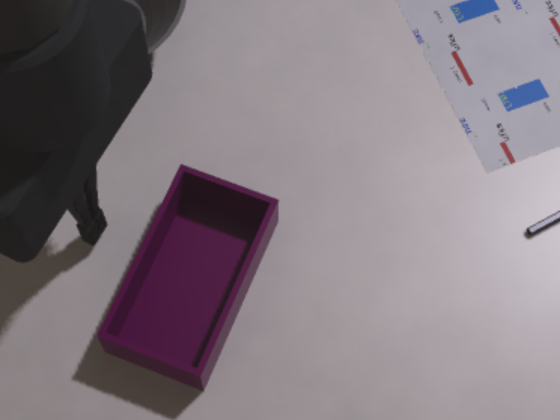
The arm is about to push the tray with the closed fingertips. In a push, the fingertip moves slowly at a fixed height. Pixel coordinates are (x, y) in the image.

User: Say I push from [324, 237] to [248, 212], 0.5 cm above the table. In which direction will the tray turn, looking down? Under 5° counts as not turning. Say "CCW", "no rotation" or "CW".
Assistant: CCW
